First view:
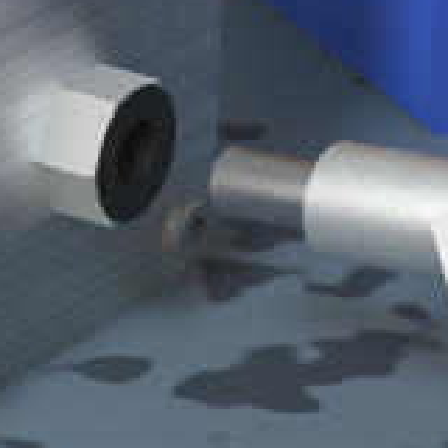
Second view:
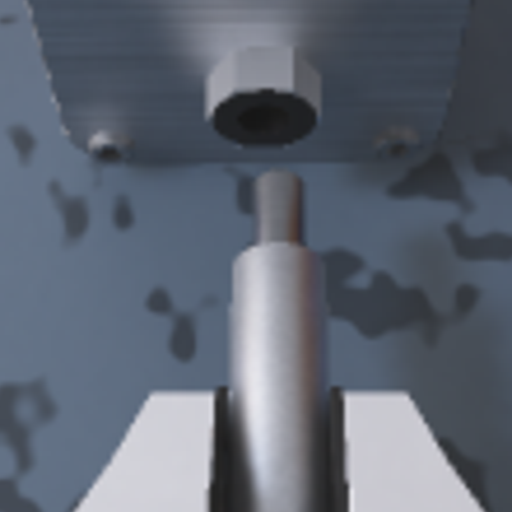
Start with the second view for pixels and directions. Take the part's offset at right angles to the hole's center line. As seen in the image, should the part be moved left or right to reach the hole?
Left
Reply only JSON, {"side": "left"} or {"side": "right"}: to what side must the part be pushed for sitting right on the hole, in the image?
{"side": "left"}
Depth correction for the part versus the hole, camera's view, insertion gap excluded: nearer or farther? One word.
nearer
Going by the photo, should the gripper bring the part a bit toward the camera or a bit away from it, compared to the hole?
A bit toward the camera, 1 mm.
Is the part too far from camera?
Yes
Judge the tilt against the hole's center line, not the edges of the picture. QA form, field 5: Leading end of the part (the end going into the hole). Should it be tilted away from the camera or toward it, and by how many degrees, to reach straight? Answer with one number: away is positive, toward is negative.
-6°
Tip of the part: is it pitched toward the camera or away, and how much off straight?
Away, 6°
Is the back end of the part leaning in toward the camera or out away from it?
toward
